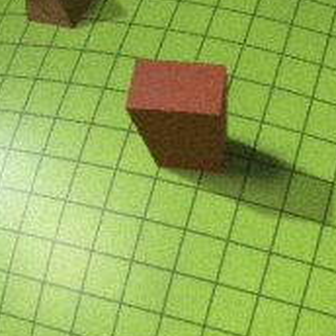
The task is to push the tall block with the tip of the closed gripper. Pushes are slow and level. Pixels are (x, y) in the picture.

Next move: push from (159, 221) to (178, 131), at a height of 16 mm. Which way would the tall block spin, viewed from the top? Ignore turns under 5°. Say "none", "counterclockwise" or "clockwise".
clockwise
